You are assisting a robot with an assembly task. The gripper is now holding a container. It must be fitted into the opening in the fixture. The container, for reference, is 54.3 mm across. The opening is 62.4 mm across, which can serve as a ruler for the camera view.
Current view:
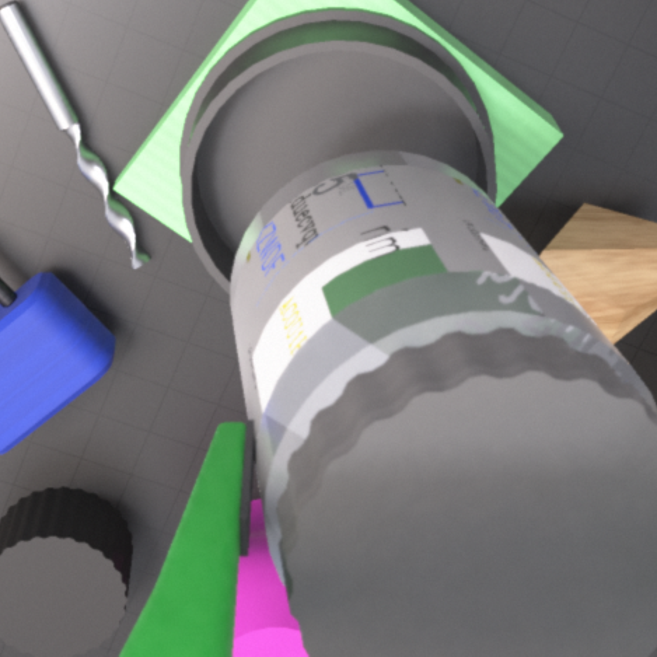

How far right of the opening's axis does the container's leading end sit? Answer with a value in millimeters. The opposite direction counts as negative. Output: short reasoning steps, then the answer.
Leading end at (373, 286), opening at (339, 195)
Gap along the axis ≈ 31.4 mm
Pushed straight in, it lands at (365, 220)
Its miss has a component of 23.5 px right
Scale that way ≈ 4.74 px/mm
Offset = 23.5 / 4.74 = 5.0 mm
Final answer: 5.0
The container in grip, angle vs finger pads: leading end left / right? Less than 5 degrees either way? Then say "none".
left
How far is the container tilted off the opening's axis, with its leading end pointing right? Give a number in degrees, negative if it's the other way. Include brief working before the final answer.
Leading end at (373, 286)
50 mm back along its center line: (430, 413)
If it were straight, that would be at (391, 435)
The difference has a component of 41.1 px right
At about 6.67 px/mm, that's 41.1 / 6.67 = 6.2 mm
Its back end leans asin(6.2 / 50) = 7° that way, so its leading end points left
Final answer: -7
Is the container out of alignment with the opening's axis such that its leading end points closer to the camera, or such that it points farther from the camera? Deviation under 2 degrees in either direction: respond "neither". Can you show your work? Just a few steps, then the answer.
Leading end at (373, 286)
50 mm back along its center line: (430, 413)
If it were straight, that would be at (391, 435)
The difference has a component of 16.8 px closer to the camera
At about 5.6 px/mm, that's 16.8 / 5.6 = 3.0 mm
Its back end leans asin(3.0 / 50) = 3° that way, so its leading end points farther from the camera
Final answer: farther
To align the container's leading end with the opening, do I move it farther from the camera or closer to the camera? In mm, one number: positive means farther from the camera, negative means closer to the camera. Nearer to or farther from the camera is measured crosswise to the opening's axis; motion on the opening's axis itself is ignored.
-6.1
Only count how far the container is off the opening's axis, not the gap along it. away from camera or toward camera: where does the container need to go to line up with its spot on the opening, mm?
toward camera, 6.1 mm
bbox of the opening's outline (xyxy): [190, 50, 487, 326]
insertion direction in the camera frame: [-0.01, -0.44, 0.90]
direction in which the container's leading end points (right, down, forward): [-0.12, -0.37, 0.92]
